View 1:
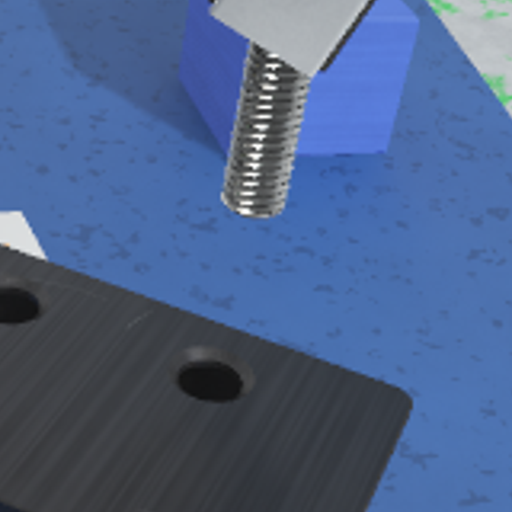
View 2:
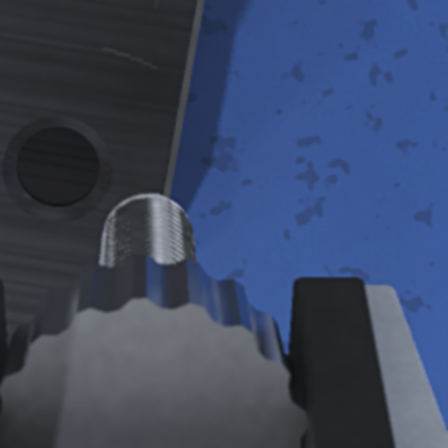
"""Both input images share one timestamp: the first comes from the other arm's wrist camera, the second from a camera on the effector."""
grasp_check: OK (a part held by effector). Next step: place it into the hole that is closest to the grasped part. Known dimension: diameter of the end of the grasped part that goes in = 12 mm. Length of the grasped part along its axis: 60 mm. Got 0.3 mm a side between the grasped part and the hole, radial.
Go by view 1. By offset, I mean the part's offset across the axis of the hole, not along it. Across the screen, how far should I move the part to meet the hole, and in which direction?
1.6 mm to the left
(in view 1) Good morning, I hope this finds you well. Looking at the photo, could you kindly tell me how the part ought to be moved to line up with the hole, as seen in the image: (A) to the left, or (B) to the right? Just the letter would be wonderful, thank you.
A
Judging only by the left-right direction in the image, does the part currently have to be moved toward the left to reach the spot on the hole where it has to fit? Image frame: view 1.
Yes
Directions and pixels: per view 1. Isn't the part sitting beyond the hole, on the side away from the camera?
Yes
